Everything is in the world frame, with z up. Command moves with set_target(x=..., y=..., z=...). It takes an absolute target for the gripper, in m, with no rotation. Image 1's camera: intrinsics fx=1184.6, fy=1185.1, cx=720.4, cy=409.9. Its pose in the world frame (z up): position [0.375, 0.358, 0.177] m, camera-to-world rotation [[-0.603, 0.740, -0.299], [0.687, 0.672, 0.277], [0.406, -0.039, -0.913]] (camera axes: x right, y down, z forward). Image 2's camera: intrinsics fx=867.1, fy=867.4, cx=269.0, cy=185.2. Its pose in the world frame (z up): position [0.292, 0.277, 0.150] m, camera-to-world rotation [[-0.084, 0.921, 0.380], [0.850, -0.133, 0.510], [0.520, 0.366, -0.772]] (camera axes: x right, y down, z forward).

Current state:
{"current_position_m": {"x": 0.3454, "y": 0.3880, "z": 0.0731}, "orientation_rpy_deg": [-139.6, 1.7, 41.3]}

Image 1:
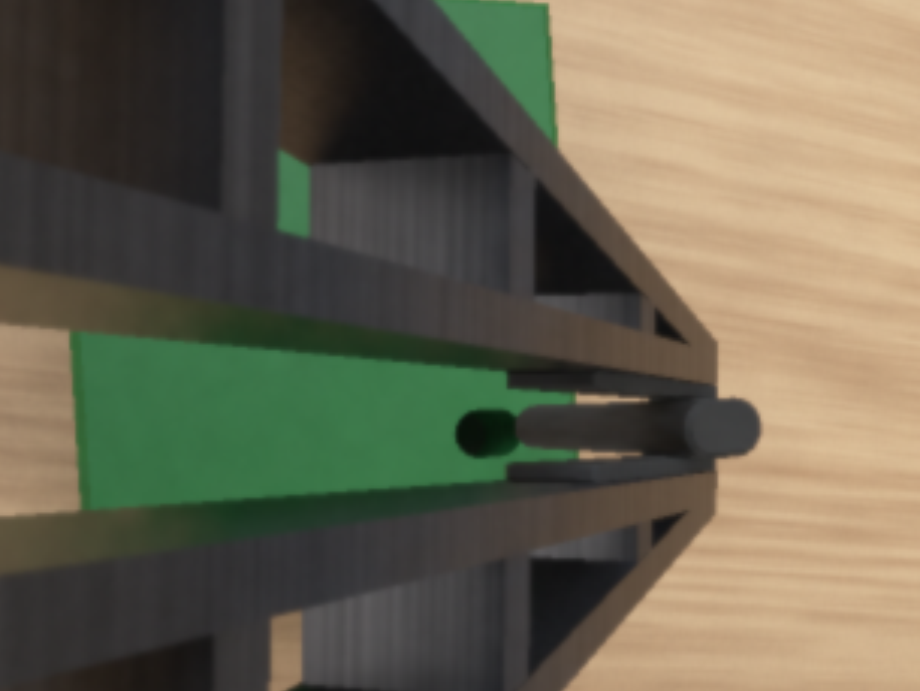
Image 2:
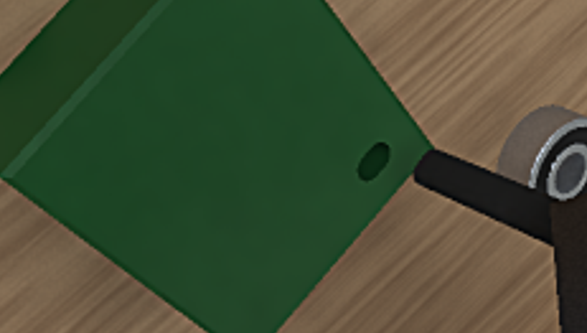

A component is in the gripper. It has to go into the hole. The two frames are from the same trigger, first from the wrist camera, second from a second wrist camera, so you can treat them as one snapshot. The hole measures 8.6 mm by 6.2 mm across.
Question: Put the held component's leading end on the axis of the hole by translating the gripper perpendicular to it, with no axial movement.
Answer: set_target(x=0.3486, y=0.3854, z=0.0731)
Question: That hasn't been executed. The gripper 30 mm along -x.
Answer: set_target(x=0.3154, y=0.3880, z=0.0731)
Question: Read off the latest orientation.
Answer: [-139.6, 1.7, 41.3]
